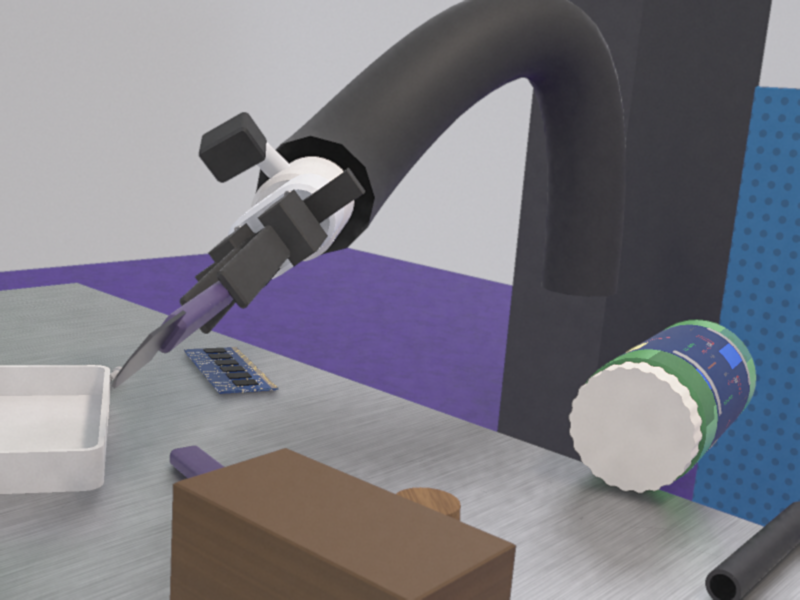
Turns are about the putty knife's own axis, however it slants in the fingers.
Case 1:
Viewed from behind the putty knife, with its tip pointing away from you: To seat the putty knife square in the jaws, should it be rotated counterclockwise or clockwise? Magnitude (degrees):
counterclockwise, 17.5°

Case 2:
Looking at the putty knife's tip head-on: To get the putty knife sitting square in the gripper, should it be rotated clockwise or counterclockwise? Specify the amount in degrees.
clockwise, 17.5°

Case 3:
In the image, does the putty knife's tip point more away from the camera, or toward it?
toward
